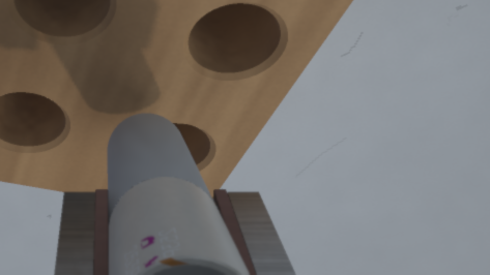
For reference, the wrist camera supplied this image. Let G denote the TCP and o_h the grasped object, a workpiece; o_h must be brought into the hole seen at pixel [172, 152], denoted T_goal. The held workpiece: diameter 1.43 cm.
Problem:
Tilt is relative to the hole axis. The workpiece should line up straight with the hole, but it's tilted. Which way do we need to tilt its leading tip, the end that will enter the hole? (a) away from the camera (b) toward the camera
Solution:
b
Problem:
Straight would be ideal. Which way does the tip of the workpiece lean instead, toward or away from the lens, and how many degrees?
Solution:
Away from the lens, 33.6°
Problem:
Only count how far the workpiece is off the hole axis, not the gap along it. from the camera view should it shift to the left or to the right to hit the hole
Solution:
to the right
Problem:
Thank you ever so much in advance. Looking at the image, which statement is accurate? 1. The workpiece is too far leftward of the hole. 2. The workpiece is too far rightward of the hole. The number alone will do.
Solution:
1
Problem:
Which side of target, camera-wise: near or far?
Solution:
Near.
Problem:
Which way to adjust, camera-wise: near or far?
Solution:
Far.
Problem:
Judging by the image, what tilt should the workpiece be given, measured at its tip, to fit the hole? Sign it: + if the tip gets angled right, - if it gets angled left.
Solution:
4.0°
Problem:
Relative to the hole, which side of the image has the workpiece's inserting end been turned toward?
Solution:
Left
